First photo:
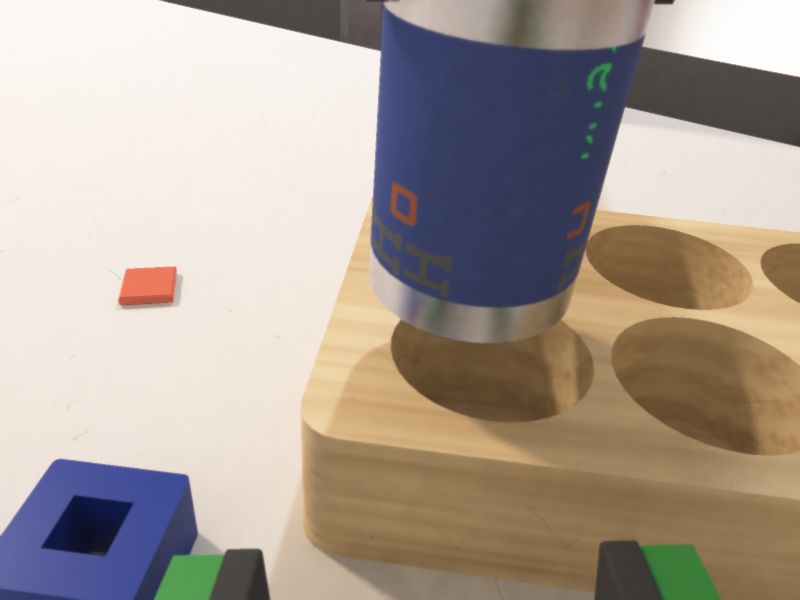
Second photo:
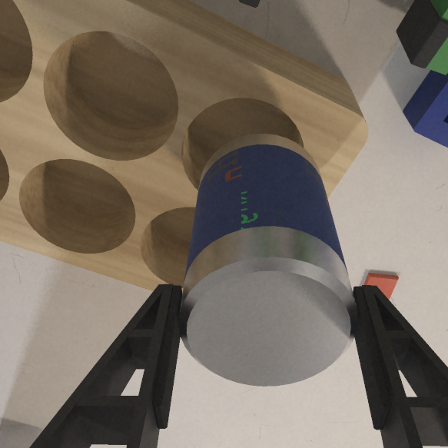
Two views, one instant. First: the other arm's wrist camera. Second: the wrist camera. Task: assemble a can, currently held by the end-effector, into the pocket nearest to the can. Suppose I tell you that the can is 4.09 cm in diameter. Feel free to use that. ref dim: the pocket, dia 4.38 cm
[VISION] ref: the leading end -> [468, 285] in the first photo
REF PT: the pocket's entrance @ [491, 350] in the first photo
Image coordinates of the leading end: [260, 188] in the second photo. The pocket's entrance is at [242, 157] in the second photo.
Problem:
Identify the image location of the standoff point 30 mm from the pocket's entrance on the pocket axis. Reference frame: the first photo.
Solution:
[514, 227]

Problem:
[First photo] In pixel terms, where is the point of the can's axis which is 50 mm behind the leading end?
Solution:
[509, 31]

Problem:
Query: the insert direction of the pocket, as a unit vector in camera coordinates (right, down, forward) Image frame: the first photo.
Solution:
[-0.07, 0.82, 0.56]

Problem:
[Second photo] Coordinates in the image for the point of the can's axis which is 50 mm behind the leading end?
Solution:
[266, 286]

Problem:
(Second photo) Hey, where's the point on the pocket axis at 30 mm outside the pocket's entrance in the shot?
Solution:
[241, 204]

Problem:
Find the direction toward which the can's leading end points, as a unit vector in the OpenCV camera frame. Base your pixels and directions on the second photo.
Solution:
[-0.01, -0.59, 0.81]

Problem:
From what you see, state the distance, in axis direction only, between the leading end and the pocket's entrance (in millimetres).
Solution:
15.4 mm

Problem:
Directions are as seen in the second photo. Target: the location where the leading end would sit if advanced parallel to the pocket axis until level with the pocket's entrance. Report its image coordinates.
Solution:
[259, 166]

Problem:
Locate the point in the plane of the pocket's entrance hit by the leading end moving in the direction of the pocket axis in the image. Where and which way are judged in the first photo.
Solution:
[459, 344]

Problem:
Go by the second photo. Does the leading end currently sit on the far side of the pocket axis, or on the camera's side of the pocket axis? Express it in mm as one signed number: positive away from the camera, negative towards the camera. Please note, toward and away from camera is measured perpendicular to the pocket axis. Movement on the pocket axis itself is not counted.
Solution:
3.5

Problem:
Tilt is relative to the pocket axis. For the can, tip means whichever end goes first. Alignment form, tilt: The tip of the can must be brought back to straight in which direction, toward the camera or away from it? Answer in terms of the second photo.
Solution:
The tip must be brought back 2.3° toward the camera.

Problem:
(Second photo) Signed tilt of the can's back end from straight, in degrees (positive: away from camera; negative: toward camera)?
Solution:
-2.3°
